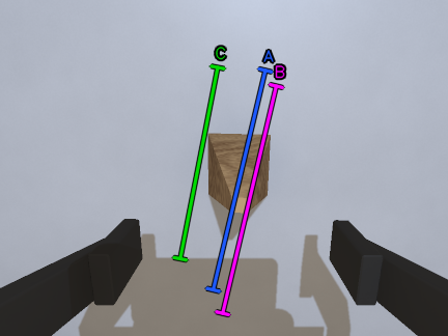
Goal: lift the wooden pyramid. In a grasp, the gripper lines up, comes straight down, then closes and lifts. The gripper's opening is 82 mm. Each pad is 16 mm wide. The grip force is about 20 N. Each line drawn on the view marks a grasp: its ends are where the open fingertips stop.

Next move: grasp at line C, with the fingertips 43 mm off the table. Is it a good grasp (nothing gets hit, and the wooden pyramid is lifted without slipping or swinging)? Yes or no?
No
